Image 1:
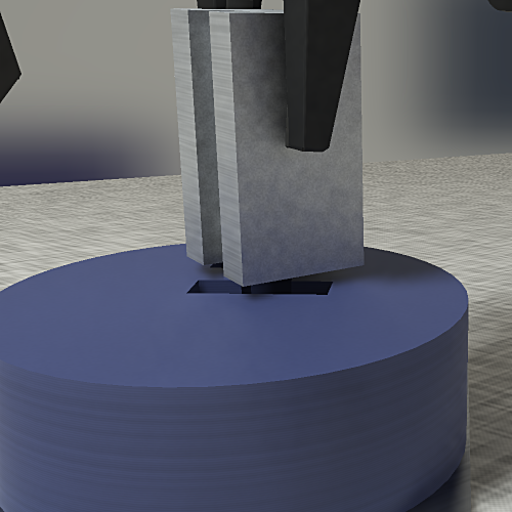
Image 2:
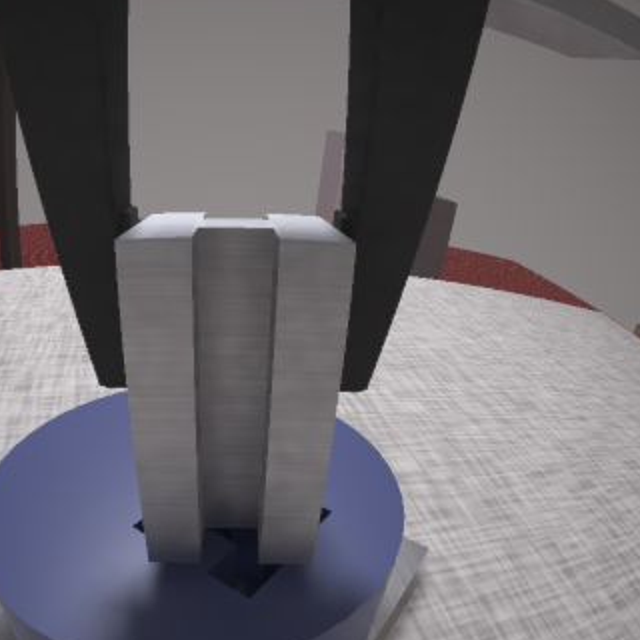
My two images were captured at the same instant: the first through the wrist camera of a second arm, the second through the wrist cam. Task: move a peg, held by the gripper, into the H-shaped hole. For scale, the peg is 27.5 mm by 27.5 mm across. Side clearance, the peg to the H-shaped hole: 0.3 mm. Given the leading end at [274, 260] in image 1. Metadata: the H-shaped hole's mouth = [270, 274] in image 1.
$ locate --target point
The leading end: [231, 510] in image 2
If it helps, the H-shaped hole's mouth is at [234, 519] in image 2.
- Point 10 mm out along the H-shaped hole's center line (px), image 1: [268, 229]
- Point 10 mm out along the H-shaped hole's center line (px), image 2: [235, 478]
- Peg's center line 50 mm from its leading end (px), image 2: [235, 233]
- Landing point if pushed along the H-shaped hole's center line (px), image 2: [230, 522]
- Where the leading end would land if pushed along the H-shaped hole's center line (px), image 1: [275, 274]
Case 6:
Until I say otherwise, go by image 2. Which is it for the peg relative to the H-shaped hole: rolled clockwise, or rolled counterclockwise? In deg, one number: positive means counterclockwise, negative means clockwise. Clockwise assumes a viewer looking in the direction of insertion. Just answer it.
37
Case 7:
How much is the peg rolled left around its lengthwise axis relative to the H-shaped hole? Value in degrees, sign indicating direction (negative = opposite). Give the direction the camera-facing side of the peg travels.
-37
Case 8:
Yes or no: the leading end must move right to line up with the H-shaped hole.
Yes
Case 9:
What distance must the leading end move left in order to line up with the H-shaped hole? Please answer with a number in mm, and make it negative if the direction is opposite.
-1
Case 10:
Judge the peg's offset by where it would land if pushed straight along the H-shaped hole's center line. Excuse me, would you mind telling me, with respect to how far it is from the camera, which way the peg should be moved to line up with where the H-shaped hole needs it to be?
Farther from the camera
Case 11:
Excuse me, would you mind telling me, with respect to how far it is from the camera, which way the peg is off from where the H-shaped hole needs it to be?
Too near the camera
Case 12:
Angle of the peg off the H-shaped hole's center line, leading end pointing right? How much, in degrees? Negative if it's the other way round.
0
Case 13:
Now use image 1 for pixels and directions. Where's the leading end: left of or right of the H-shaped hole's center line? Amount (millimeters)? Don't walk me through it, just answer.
Right, 1 mm
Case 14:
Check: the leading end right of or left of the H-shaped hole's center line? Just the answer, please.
Right
